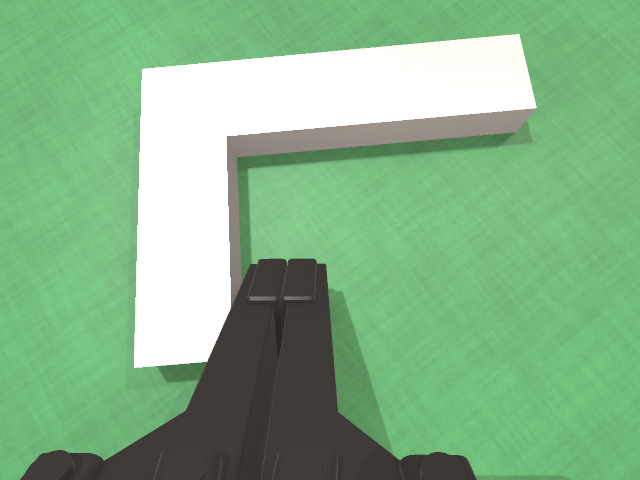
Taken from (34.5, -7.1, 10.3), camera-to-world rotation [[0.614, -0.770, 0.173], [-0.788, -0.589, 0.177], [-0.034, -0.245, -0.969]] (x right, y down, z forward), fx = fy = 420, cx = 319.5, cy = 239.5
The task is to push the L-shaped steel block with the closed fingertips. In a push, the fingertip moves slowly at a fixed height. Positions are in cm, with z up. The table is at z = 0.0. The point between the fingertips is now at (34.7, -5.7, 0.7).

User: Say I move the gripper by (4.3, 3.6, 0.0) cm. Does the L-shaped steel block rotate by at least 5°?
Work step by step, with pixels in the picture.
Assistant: The push goes from (290, 299) to (286, 82).
In the picture, it goes mostly up.
The center of mass is at (286, 150).
The push's line passes through the center of mass.
Pushing up, through the center of mass, slides it with almost no turn.
Answer: No.

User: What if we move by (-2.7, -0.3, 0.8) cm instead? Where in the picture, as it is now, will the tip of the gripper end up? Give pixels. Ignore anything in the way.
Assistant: (210, 414)

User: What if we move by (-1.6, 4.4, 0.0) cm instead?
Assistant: (107, 240)
